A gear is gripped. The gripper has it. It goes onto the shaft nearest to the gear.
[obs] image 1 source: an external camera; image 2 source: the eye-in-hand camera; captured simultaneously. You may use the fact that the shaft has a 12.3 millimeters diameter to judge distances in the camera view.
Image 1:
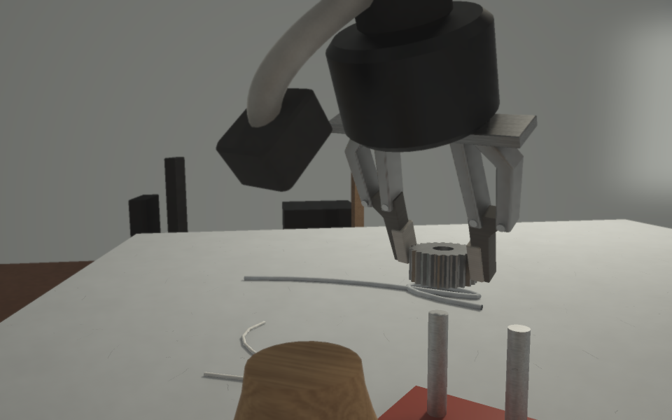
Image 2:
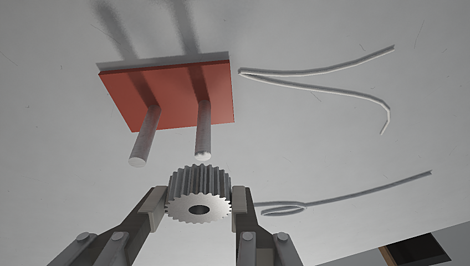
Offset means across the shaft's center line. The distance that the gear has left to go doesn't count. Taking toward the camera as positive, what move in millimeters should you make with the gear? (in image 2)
3 mm
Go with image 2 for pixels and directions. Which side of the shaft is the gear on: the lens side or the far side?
the far side
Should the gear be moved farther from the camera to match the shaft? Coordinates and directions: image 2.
No
